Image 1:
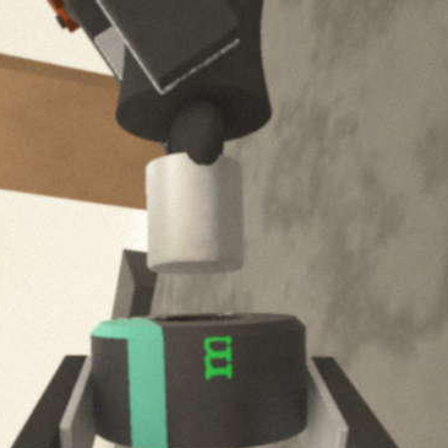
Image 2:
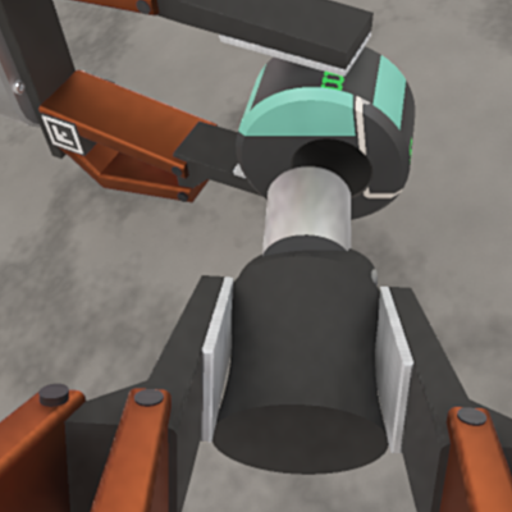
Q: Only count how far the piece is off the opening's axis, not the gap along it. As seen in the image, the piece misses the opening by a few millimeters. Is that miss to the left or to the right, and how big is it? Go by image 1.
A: To the left, 1.1 mm
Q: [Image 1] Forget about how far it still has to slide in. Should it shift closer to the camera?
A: No
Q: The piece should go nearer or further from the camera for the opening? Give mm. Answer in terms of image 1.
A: Further, 4.9 mm.
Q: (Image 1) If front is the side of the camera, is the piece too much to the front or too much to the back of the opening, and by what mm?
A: Too much to the front, 4.9 mm.
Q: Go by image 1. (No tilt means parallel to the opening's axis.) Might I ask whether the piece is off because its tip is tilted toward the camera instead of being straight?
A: Yes
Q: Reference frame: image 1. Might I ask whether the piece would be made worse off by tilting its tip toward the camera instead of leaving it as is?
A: Yes
